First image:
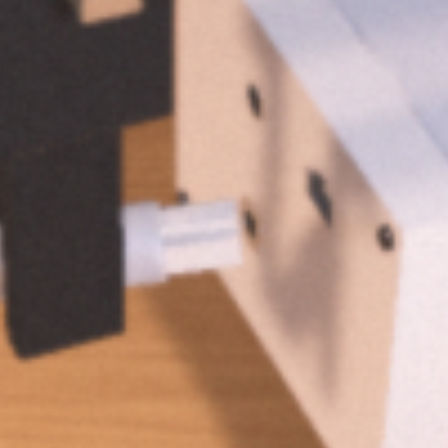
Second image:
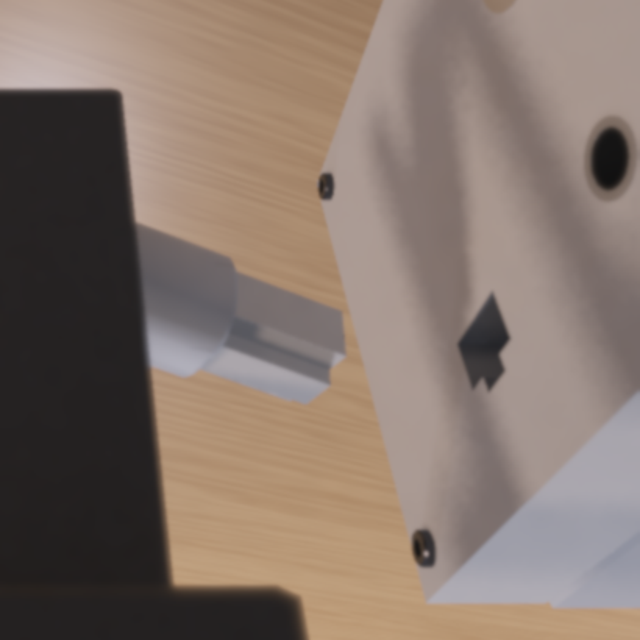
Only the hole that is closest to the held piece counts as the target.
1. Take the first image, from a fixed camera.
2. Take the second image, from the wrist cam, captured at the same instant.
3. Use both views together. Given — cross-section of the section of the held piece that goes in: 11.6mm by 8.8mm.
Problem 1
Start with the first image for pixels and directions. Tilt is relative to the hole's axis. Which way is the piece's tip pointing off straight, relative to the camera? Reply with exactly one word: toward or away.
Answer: toward

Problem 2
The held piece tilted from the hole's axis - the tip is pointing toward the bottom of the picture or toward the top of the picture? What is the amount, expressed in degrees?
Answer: 7° down

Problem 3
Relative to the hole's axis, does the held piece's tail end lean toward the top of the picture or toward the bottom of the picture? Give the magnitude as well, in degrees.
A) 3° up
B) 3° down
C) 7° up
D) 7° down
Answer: C

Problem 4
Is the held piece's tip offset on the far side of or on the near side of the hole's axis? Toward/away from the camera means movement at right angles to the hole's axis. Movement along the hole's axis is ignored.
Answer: Near side

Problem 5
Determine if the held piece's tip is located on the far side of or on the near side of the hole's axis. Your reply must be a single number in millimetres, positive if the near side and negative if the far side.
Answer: 2.6

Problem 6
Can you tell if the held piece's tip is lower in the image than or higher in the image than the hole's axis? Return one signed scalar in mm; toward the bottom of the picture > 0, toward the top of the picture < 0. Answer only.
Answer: 2.2

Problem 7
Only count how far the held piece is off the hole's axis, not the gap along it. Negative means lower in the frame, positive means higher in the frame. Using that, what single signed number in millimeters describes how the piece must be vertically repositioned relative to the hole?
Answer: +2.2 mm
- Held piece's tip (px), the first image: (238, 231)
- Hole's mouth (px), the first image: (319, 197)
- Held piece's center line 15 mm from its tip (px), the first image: (162, 241)
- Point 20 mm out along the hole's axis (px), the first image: (226, 222)
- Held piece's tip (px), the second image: (317, 357)
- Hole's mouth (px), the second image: (482, 341)
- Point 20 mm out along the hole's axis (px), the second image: (315, 341)
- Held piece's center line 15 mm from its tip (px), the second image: (208, 317)
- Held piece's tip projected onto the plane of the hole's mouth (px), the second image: (472, 357)
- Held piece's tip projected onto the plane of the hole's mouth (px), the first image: (326, 207)
